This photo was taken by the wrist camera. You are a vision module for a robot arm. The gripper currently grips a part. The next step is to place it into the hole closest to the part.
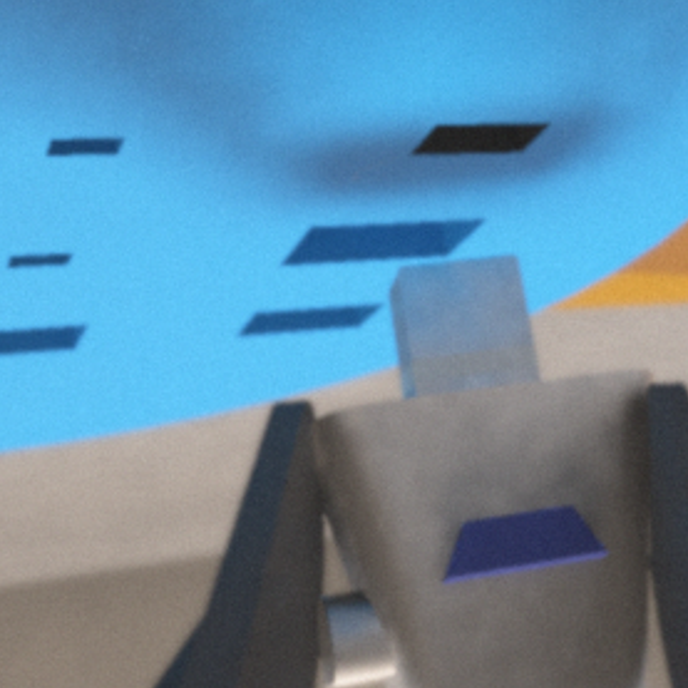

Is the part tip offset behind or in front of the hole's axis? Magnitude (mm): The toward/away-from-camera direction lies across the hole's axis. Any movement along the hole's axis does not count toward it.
behind, 1 mm
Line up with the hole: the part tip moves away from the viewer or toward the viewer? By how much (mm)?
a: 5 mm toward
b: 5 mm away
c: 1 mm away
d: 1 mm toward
d
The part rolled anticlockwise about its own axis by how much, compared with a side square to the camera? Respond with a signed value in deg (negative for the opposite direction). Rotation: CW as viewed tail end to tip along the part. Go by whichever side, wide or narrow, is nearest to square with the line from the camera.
-12.9
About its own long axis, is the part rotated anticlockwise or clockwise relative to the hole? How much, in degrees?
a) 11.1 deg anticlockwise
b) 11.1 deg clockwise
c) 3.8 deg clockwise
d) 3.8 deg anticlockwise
a
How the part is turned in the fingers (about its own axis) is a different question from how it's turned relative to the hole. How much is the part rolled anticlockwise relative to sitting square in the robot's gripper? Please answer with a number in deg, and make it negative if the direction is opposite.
-11.8
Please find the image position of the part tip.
(451, 270)
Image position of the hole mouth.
(480, 139)
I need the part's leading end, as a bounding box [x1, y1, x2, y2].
[390, 253, 514, 287]
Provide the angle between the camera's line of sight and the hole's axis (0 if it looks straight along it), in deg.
69.2 deg
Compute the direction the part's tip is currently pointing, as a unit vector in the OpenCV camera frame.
[-0.18, -0.89, 0.43]
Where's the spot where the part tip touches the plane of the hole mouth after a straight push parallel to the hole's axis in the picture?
(431, 155)
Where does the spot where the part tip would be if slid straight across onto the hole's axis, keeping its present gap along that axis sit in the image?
(502, 255)
